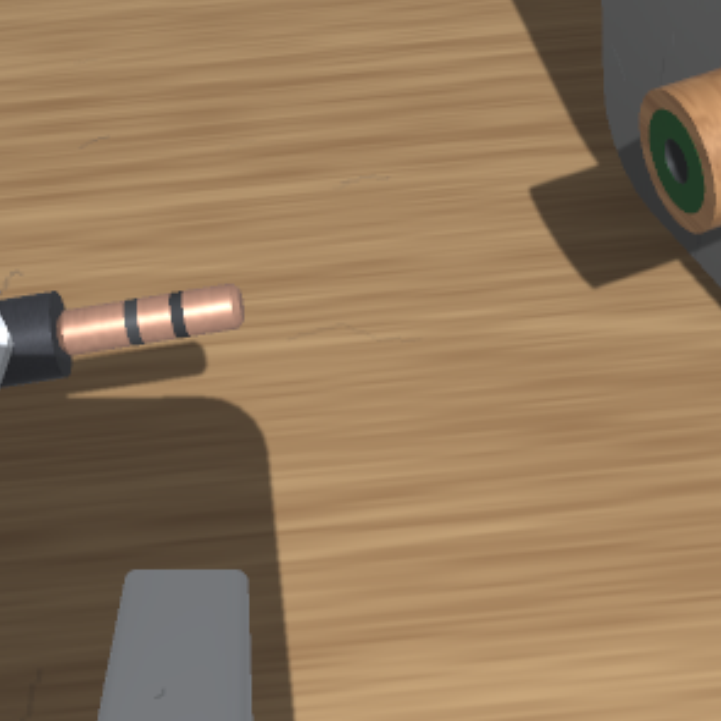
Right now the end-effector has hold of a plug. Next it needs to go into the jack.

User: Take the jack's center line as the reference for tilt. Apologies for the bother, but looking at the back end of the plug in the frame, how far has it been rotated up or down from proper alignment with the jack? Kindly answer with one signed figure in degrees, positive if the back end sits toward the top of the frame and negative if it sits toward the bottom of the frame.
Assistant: +9°
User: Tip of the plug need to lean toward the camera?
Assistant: No
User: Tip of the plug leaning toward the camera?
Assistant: Yes
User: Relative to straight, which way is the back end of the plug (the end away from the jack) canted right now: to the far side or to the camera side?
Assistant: Far side
